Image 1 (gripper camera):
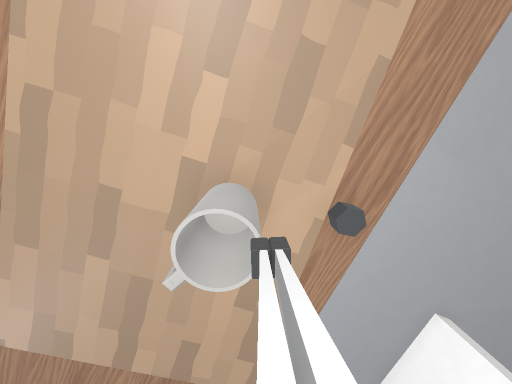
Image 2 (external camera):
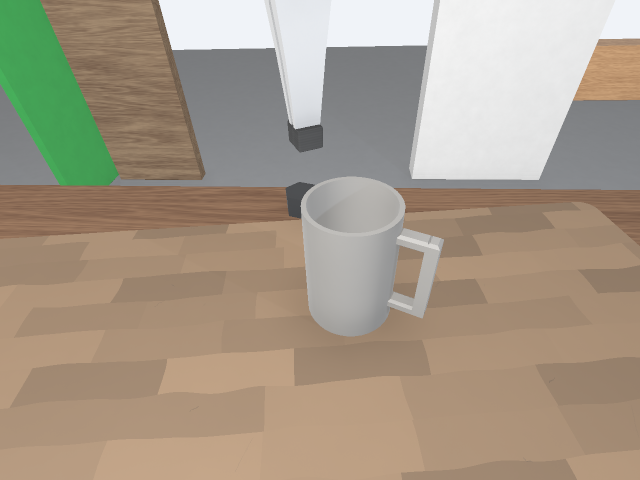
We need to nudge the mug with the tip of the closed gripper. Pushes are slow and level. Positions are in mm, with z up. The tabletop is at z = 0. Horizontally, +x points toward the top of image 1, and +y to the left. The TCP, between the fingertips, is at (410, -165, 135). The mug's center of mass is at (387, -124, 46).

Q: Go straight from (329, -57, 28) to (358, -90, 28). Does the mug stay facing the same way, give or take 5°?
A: Yes.
